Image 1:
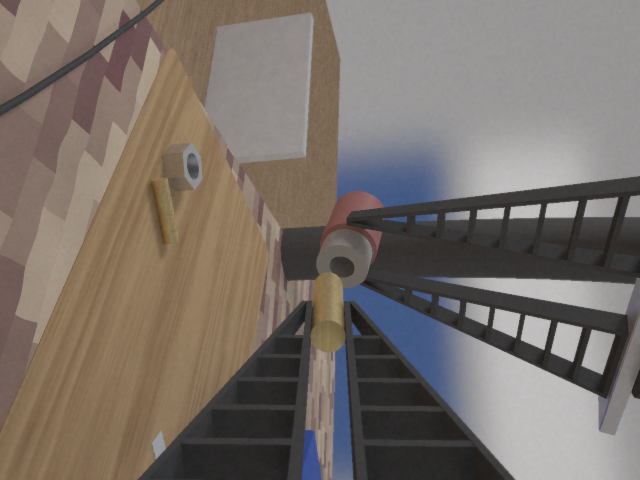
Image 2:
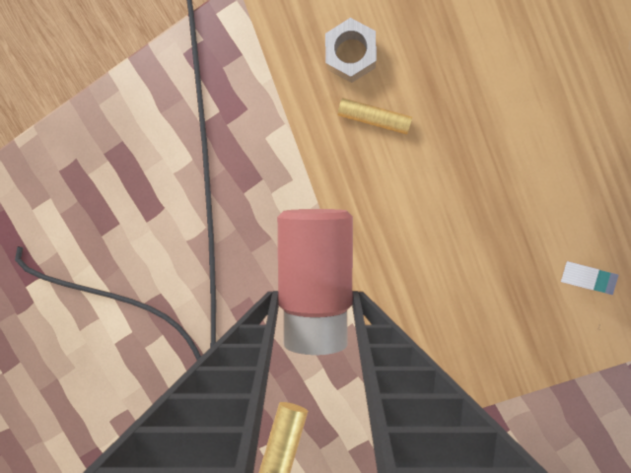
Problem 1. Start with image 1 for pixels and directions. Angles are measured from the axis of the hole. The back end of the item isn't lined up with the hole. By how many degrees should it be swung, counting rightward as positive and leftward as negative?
-7°
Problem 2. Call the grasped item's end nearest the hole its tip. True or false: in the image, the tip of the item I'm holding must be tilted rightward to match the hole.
True
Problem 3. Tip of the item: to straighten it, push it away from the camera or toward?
Toward
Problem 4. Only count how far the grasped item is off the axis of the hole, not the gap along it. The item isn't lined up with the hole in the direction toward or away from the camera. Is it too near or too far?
Too near
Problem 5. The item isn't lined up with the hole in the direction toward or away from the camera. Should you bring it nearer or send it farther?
Farther
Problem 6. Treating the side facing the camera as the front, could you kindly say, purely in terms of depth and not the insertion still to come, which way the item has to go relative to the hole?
Toward the back
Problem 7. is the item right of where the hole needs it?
no
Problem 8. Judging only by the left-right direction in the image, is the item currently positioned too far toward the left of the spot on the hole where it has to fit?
Yes
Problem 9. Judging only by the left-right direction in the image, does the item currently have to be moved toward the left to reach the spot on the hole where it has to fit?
No
